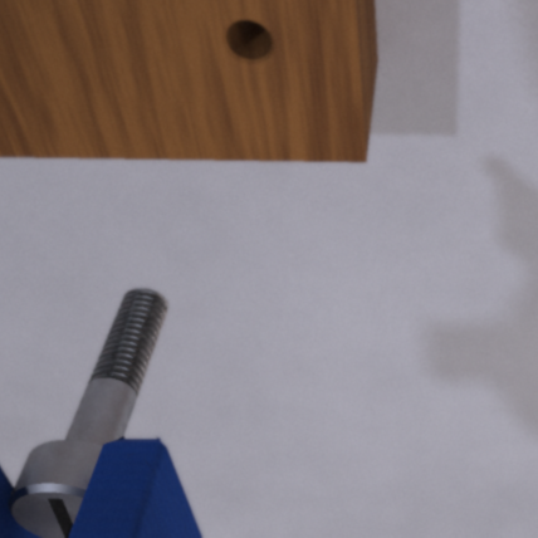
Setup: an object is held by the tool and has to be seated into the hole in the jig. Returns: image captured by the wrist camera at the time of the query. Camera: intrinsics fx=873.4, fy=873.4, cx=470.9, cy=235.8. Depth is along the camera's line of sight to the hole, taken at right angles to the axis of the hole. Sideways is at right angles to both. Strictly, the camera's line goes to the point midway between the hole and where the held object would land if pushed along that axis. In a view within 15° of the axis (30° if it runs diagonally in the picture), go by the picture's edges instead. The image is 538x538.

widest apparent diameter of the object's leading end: 48 px
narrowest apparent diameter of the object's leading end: 30 px
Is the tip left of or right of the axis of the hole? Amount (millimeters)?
1 mm left
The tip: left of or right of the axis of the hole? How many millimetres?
1 mm left
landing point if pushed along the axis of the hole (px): [234, 43]
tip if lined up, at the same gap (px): [165, 300]
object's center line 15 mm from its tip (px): [90, 448]
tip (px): [146, 302]
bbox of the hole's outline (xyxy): [225, 21, 271, 61]
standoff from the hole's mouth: 42 mm
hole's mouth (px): [248, 41]
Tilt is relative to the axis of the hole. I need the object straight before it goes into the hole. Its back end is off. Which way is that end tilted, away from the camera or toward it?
Toward the camera.
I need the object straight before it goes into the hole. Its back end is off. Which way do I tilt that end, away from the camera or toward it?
Away from the camera.
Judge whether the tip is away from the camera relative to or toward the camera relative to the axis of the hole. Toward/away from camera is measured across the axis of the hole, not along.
away
